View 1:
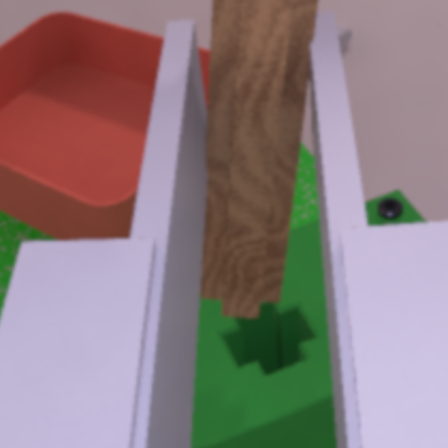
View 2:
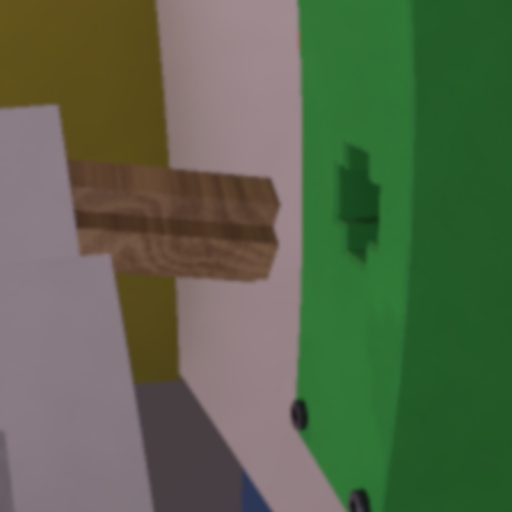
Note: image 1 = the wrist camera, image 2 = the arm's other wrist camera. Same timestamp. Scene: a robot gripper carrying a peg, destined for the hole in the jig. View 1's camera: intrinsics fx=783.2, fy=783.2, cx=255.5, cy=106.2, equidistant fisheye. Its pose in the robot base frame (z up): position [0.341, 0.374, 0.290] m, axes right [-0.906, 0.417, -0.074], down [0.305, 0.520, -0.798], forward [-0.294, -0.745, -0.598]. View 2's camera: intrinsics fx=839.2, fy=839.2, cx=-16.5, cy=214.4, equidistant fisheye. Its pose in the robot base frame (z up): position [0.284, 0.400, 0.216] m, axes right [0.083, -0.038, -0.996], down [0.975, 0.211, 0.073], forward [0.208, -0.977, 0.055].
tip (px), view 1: (240, 287)
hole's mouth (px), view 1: (268, 334)
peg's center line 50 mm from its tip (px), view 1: (261, 37)
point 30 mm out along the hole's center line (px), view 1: (256, 224)
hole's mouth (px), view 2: (354, 204)
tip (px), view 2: (263, 231)
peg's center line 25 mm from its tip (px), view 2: (90, 216)
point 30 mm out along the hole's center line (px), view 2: (148, 220)
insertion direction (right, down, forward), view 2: [1.00, -0.07, -0.05]
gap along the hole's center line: 13.0 mm
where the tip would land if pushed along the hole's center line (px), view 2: (347, 224)
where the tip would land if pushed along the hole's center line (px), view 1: (246, 331)
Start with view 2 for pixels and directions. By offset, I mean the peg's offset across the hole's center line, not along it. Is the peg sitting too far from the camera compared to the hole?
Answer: Yes
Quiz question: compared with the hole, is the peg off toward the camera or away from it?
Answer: Away from it
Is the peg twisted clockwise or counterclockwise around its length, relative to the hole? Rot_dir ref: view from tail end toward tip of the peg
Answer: clockwise
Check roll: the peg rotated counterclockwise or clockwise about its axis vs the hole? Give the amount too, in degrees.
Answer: clockwise, 23 degrees
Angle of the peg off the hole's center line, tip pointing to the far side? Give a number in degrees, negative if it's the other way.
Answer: 2
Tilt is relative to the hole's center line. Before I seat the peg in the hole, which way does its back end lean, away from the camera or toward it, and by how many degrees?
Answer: Toward the camera, by 2 degrees.
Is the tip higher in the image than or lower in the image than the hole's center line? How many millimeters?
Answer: lower, 2.6 mm
